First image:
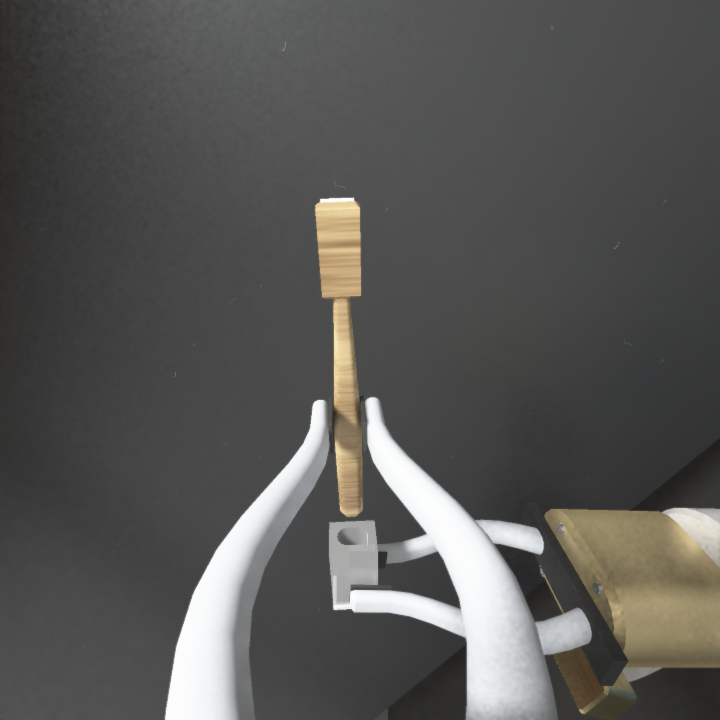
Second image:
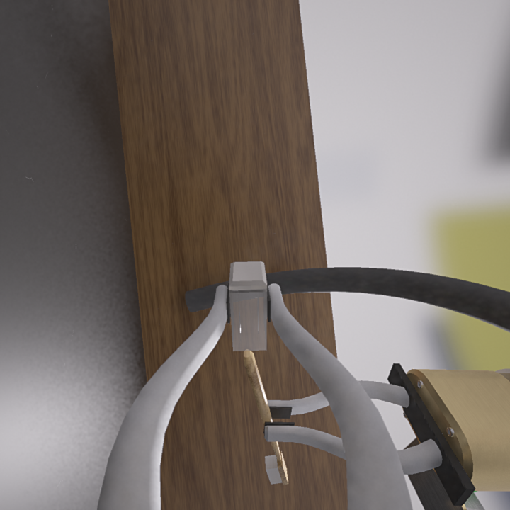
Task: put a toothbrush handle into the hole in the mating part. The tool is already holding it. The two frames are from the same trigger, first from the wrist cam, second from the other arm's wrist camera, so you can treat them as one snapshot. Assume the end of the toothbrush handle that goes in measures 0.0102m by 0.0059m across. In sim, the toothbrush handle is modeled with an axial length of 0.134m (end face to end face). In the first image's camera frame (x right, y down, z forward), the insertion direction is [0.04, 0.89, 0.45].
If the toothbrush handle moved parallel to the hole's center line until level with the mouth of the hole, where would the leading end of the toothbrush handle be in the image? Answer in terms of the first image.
[352, 533]

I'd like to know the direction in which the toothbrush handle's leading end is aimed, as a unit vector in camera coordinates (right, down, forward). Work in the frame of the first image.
[0.03, 0.79, 0.61]

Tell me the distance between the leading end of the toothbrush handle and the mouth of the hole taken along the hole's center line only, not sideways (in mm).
12.6

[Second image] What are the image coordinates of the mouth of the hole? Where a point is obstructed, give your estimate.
[249, 336]

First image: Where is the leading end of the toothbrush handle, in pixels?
[351, 513]

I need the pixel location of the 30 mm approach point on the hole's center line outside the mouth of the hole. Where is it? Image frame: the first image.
[350, 485]

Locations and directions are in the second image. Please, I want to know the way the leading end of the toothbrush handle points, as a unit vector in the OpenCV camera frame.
[-0.22, -0.86, -0.46]

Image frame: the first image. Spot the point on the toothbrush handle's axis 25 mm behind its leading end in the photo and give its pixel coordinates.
[350, 478]

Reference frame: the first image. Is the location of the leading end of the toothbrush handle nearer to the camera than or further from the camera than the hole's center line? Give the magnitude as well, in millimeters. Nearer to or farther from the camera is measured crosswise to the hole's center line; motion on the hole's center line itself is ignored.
1.6 mm further

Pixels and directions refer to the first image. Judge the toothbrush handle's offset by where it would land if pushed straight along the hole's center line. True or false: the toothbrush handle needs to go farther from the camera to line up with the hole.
False

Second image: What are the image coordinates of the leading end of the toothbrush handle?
[247, 353]

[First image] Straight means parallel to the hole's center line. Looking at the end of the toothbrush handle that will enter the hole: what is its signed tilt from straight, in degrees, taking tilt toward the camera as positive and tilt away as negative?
-11°

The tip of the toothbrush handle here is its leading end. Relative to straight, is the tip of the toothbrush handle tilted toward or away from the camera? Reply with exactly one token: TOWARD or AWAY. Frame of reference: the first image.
AWAY

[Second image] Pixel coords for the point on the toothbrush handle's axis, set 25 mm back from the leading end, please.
[256, 382]

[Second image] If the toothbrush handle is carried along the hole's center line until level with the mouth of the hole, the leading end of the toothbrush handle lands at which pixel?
[246, 336]

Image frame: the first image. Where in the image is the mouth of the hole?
[352, 536]

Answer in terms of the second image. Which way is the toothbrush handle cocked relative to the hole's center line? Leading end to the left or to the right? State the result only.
left

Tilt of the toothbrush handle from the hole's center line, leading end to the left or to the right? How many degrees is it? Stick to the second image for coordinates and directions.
11 degrees left

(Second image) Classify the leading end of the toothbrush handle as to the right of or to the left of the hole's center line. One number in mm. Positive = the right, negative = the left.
-1.6

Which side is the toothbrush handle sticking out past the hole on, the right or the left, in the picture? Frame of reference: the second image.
left
